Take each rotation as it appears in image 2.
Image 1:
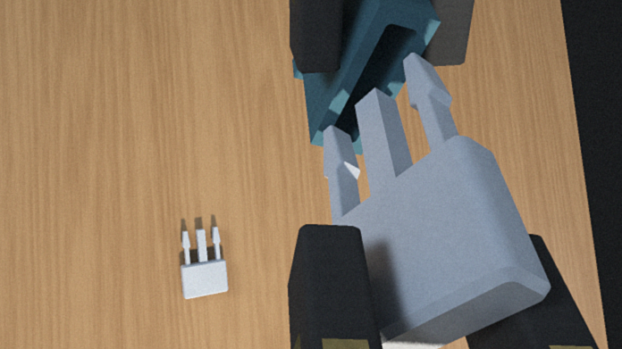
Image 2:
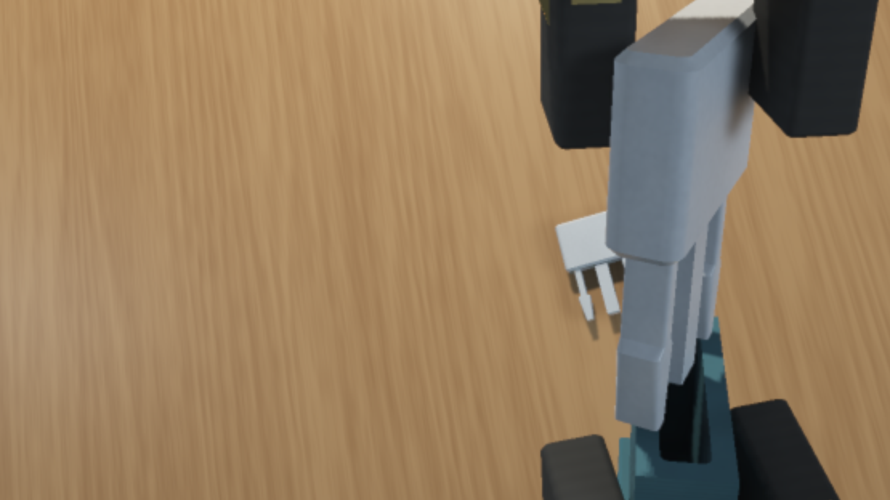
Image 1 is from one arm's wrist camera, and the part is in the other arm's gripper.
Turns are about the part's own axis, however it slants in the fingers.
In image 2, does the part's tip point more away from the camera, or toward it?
away
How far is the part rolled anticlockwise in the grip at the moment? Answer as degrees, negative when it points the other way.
-31
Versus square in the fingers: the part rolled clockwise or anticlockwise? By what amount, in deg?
31° clockwise
